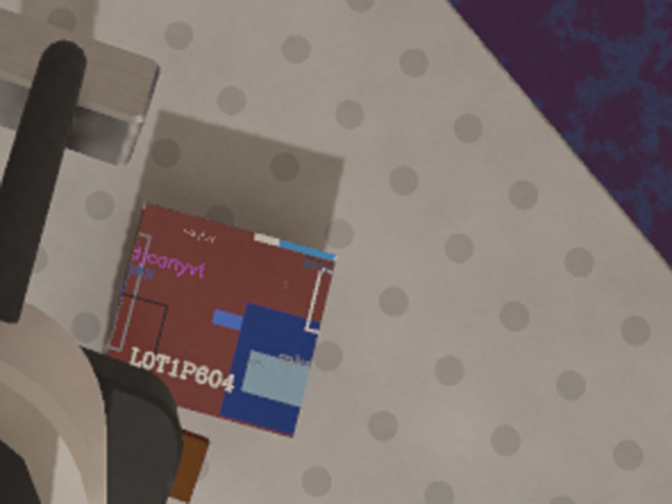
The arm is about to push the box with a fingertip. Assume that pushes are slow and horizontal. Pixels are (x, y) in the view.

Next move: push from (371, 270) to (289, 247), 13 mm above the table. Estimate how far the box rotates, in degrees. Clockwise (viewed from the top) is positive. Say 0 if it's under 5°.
-22
